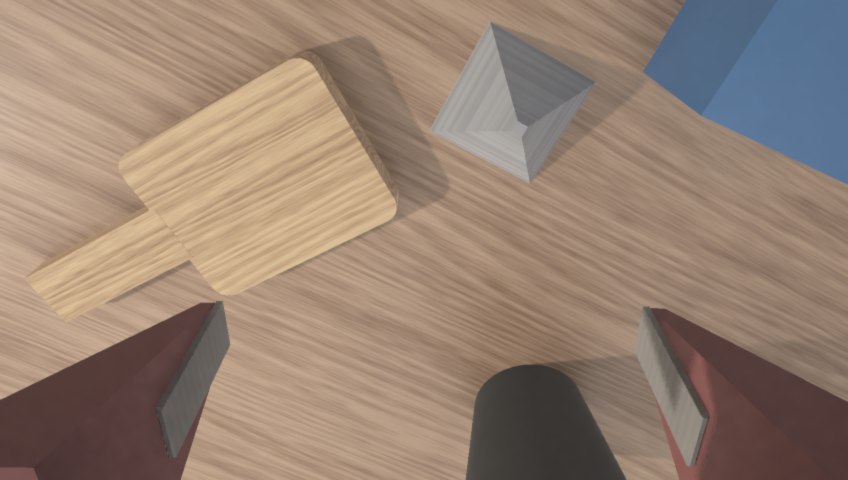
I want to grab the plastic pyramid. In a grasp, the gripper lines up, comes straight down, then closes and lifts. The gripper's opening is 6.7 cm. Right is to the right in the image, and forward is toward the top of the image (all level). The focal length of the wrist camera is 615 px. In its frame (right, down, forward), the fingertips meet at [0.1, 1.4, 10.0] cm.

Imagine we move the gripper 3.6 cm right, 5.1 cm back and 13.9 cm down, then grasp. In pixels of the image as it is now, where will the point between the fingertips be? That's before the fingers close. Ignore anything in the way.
[522, 226]

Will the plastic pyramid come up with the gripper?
No.
